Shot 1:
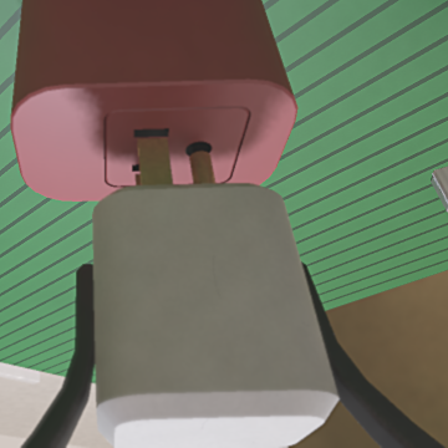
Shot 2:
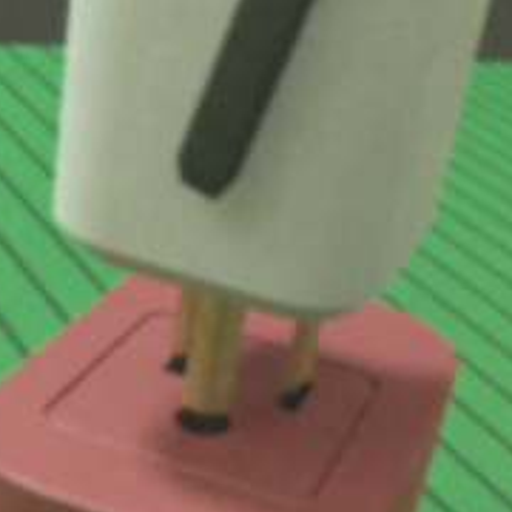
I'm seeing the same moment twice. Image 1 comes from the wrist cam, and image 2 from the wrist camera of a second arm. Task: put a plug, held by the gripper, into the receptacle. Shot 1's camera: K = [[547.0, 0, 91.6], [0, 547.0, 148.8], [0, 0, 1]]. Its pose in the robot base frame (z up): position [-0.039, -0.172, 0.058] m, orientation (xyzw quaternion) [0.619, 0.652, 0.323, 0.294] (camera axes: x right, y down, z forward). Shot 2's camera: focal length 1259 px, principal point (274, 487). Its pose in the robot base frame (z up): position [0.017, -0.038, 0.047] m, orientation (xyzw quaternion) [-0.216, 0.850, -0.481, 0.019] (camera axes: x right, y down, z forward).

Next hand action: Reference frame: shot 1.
It's lined up and straight, so slide it straight in.
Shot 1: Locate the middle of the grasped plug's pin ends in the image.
(173, 156)
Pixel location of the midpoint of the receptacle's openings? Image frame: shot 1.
(172, 150)
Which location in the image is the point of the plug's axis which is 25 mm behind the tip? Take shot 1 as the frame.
(187, 258)
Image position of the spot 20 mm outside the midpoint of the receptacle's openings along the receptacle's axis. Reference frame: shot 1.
(183, 228)
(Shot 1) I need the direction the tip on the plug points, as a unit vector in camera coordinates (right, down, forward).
[-0.02, -0.79, 0.62]
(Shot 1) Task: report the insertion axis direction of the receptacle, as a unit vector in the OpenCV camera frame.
[-0.02, -0.79, 0.62]
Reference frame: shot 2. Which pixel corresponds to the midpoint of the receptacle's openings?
(222, 396)
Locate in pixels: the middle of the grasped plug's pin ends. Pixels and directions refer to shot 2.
(225, 381)
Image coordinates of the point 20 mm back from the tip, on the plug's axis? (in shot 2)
(257, 199)
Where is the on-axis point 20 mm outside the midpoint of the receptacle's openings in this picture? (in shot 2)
(254, 217)
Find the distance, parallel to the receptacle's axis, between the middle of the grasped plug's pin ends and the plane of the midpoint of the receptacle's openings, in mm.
1.8 mm
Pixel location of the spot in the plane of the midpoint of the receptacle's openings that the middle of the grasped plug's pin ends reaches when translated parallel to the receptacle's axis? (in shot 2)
(222, 396)
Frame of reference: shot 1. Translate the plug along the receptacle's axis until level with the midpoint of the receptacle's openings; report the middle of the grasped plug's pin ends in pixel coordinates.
(172, 150)
